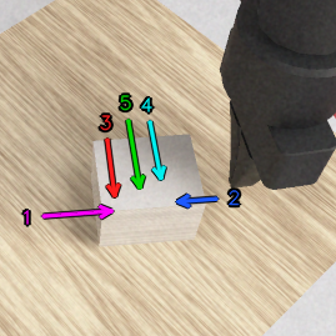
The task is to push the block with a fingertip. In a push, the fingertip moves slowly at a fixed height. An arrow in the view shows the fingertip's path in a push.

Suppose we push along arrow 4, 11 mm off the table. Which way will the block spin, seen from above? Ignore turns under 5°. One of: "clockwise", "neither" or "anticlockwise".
clockwise
